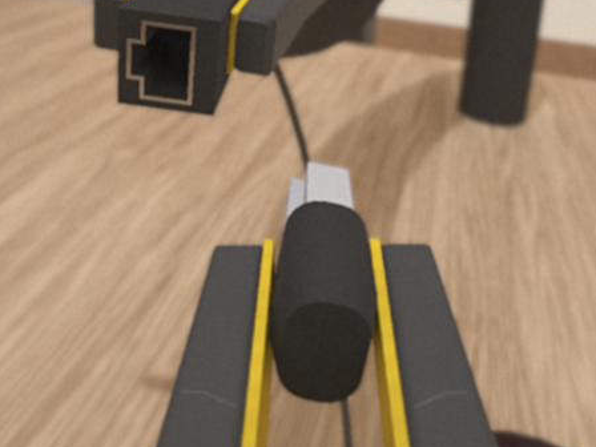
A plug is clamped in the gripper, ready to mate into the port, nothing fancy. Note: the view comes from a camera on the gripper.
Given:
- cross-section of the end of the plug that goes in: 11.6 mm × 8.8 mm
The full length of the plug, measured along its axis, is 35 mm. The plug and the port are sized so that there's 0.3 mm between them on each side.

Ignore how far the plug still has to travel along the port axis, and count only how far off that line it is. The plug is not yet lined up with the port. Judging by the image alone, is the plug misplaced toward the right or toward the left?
Toward the right
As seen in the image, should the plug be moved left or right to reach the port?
Left
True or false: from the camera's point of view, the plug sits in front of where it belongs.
False
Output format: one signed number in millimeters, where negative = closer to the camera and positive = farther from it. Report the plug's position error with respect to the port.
15
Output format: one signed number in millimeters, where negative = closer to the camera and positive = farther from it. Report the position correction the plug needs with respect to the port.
-15
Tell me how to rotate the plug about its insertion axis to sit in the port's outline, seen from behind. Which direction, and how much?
Counterclockwise, 4.4 degrees
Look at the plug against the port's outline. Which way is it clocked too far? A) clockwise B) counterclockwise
A
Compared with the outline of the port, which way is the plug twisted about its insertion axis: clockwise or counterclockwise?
It's twisted clockwise.
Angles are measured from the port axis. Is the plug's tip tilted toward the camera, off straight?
No.
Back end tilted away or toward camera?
toward
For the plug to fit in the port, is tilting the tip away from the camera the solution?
No
